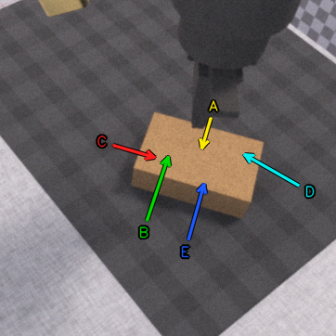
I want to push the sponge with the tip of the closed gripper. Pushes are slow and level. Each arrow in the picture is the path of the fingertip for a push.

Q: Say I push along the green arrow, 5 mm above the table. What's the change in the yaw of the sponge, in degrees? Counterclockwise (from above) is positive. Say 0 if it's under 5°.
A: -33
